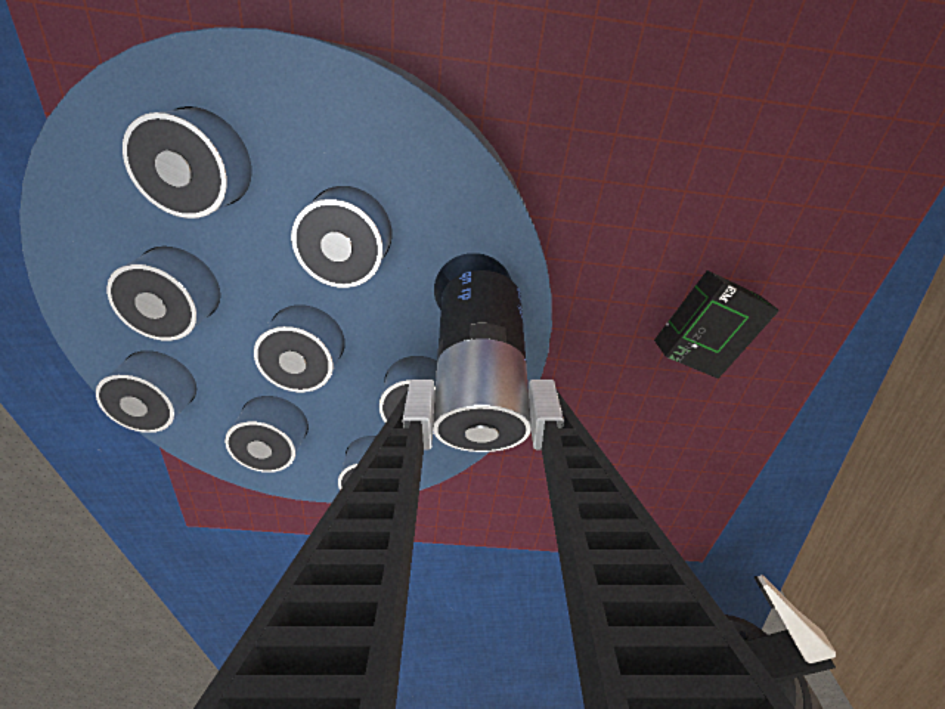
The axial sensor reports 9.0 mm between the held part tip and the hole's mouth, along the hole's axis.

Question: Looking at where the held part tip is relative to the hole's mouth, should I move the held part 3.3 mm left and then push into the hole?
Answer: Not yet. Tilt the held part's rear end 21° to the near side, pivoting on its tip. Then make that move, and slide it straight in.
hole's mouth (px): (473, 291)
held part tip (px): (481, 299)
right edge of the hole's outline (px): (512, 289)
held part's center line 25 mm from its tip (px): (481, 346)
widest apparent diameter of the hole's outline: 79 px
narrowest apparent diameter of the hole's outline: 73 px
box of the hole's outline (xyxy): [433, 253, 512, 326]
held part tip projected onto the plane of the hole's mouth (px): (480, 290)
